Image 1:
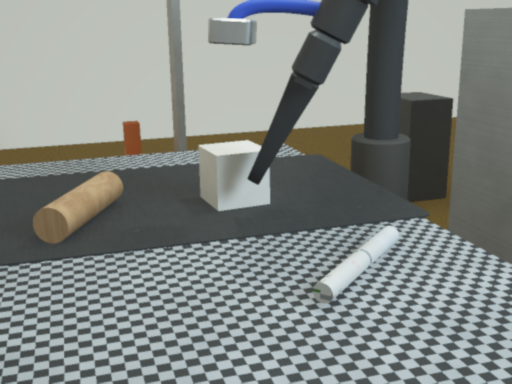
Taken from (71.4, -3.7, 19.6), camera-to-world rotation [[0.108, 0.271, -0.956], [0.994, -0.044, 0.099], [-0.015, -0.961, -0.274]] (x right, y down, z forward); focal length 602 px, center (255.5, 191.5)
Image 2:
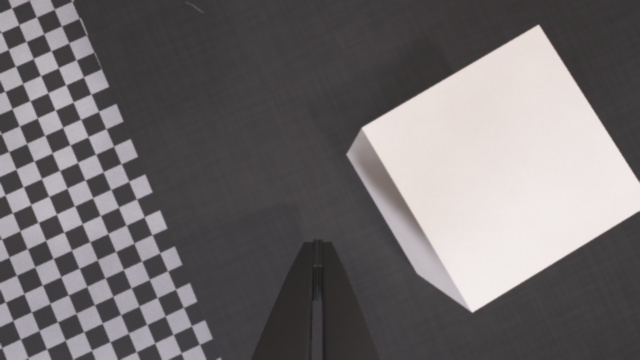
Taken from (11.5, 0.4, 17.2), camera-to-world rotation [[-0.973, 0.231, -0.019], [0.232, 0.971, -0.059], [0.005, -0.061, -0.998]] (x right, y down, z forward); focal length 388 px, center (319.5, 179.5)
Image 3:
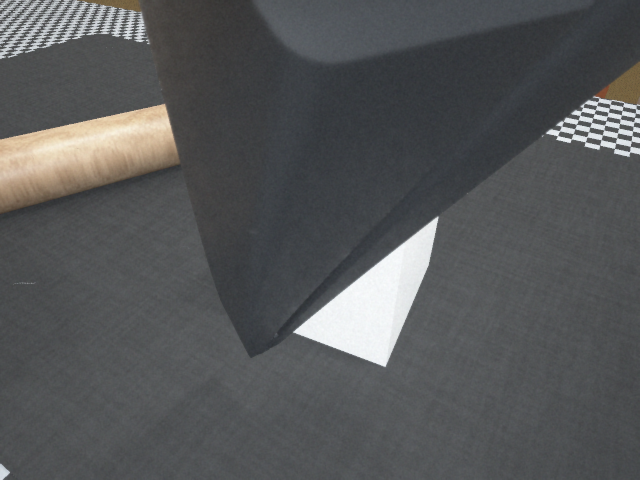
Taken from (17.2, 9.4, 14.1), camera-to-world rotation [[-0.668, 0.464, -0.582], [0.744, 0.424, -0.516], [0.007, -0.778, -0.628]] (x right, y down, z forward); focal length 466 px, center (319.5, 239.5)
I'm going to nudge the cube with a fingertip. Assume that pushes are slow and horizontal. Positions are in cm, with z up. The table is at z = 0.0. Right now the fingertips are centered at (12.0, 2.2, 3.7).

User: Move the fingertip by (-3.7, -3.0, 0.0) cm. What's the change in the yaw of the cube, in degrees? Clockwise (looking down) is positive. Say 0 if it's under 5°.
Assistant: 19

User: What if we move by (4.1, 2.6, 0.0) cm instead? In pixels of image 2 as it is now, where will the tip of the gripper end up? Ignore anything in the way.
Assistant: (218, 359)

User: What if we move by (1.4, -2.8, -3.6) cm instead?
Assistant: (271, 190)

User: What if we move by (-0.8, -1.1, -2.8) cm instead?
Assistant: (330, 215)
